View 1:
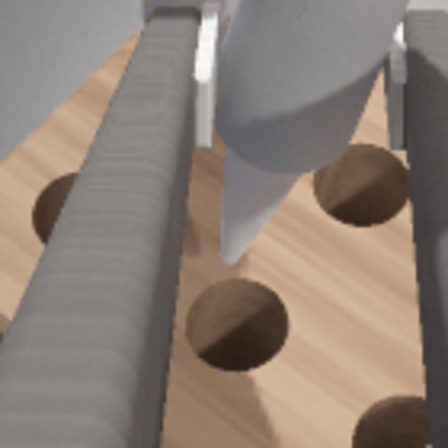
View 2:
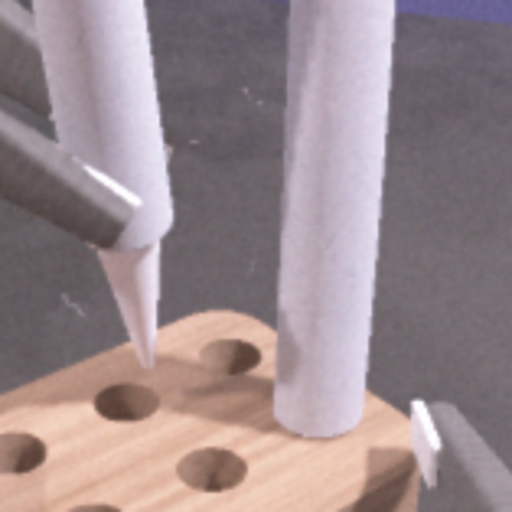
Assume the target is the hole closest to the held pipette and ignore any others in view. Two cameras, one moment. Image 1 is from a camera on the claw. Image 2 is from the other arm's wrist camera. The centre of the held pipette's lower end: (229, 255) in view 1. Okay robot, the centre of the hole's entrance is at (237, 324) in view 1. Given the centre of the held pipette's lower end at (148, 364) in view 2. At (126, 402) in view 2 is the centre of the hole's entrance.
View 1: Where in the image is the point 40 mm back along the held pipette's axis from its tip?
(315, 17)
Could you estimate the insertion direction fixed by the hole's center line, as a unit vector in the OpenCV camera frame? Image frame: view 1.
[-0.02, 0.72, 0.69]
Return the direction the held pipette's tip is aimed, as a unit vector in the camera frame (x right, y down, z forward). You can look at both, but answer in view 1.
[-0.20, 0.66, 0.72]
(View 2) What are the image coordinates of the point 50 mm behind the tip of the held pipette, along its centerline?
(98, 67)
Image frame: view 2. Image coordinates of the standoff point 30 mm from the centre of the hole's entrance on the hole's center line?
(122, 222)
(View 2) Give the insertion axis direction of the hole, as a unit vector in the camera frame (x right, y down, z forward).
[-0.01, 0.88, 0.47]
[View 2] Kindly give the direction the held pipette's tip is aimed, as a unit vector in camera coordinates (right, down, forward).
[0.10, 0.78, 0.61]
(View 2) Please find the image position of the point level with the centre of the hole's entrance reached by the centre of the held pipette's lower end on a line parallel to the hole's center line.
(149, 403)
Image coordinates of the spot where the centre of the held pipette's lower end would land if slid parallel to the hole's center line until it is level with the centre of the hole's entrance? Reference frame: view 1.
(230, 294)
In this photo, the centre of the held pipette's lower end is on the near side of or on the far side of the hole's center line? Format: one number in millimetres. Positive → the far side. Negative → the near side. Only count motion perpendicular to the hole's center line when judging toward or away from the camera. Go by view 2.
-0.2
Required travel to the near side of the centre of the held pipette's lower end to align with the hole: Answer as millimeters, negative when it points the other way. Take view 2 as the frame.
-0.2
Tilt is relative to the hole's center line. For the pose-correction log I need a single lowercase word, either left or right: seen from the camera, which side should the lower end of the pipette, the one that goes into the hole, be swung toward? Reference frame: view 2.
left
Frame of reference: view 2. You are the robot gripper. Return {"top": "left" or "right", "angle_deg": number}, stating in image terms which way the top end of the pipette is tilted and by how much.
{"top": "left", "angle_deg": 6}
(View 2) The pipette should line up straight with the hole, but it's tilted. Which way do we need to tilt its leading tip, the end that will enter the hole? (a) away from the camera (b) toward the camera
b
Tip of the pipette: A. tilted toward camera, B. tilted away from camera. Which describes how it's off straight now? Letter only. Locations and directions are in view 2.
B
